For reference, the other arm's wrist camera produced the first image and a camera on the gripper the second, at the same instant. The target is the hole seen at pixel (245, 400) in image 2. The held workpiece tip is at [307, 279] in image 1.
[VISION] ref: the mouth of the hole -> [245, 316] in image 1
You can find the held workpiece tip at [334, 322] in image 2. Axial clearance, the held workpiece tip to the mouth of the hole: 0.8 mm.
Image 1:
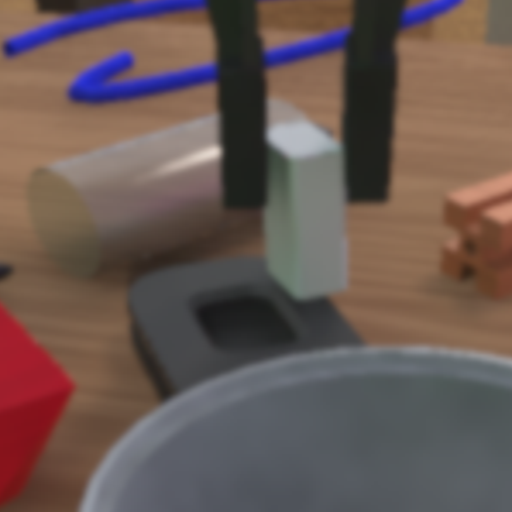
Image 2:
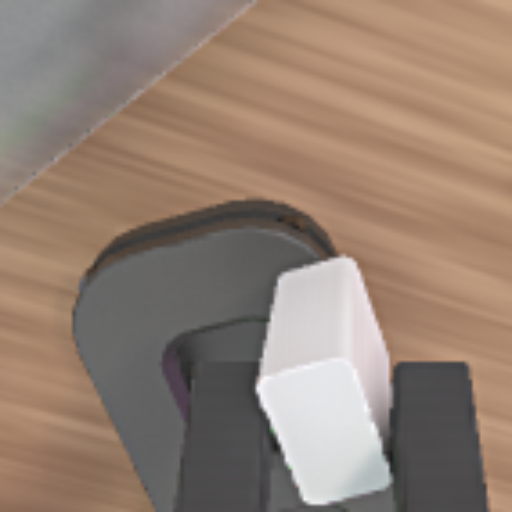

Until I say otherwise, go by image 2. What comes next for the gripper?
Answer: Swing the held workpiece's tail end 2 degrees right and 3 degrees away from the camera, pivoting on its tip. Turn it 2 degrees clockwise, as seen from its tail end. Shift the held workpiece 13.2 mm left and 16.3 mm away from the camera. Then slide it straight in.

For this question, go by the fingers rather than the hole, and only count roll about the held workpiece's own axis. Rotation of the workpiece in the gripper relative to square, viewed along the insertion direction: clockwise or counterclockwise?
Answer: Counterclockwise
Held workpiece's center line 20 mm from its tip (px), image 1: [303, 194]
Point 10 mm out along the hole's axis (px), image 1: [244, 274]
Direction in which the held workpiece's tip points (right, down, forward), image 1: [0.06, 0.83, 0.55]
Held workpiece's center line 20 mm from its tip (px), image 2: [329, 386]
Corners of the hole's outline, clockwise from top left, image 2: [165, 348], [273, 321], [320, 449], [219, 473]
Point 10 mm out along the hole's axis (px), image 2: [240, 436]
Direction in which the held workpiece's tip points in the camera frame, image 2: [0.03, -0.47, 0.88]
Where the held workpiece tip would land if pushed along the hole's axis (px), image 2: [334, 319]
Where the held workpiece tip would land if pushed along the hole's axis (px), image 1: [307, 282]

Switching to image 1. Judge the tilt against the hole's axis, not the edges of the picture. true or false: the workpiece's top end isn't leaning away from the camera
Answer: false

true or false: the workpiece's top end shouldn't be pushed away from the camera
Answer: true
